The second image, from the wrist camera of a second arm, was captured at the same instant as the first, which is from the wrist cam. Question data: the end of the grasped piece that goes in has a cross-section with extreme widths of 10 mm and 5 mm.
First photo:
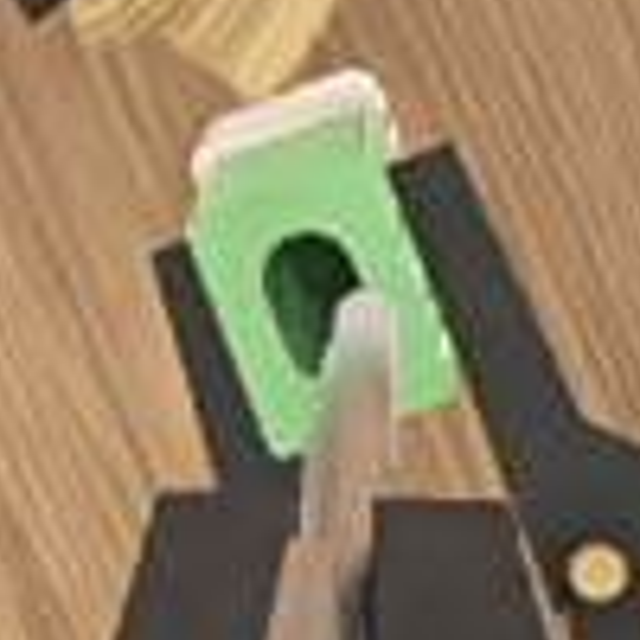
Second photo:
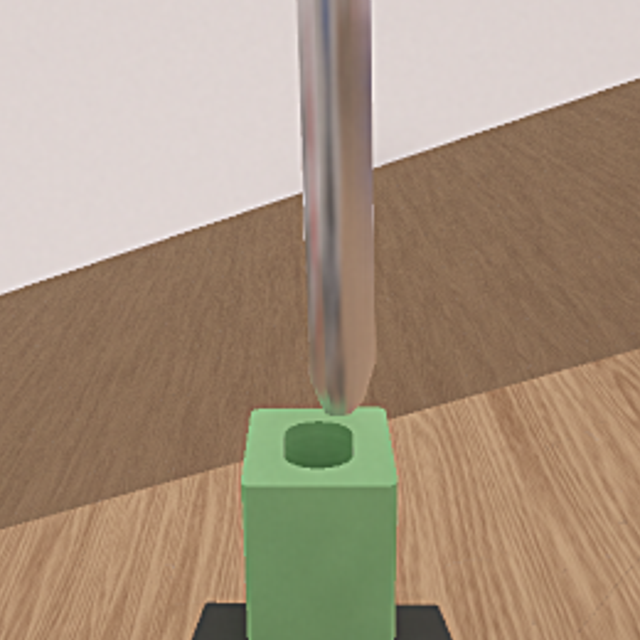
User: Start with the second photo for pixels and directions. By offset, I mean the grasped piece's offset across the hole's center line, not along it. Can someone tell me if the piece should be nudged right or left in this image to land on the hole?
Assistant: It should be nudged left.
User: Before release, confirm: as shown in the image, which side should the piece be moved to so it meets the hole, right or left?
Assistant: Left
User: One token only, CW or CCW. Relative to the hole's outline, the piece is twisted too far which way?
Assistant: CW
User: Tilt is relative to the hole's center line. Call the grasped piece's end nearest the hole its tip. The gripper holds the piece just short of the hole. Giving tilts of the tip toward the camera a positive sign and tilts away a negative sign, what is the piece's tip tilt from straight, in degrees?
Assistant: +2°
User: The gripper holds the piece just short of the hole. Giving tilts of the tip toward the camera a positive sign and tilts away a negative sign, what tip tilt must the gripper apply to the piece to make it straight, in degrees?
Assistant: -2°
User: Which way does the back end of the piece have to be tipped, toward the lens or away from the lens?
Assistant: Toward the lens
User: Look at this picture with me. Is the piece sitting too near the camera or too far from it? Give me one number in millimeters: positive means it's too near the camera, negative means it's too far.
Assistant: +3.2 mm
